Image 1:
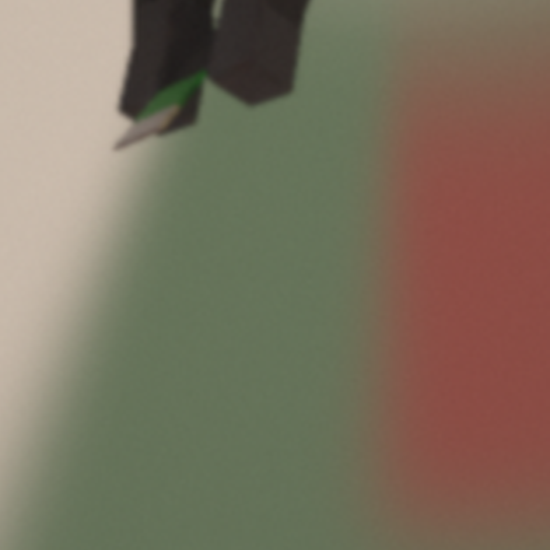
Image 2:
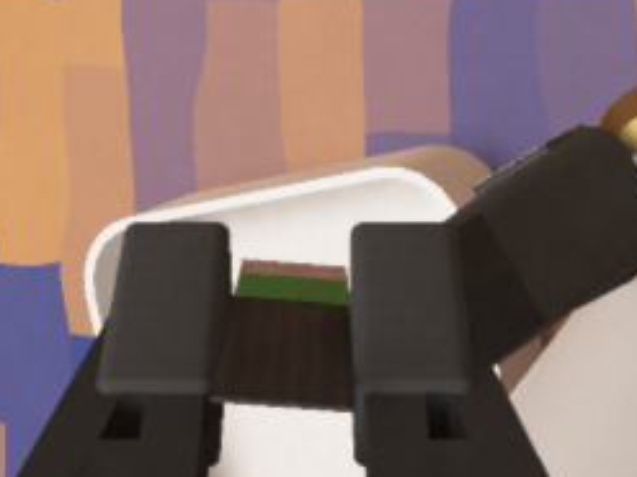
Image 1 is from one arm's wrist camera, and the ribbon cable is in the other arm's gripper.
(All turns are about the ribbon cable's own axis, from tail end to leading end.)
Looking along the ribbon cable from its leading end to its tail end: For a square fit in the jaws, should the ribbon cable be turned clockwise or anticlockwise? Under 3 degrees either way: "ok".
Clockwise
